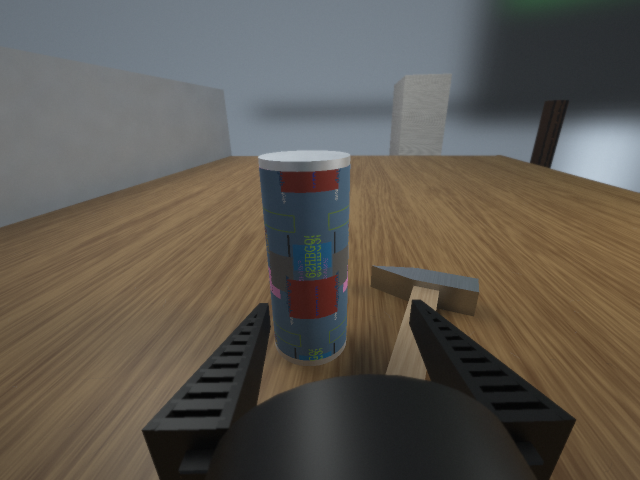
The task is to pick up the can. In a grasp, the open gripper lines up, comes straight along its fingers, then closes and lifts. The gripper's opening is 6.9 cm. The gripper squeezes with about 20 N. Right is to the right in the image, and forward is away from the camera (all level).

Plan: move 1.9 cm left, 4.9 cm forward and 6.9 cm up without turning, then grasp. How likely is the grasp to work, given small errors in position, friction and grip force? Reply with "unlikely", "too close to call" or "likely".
too close to call
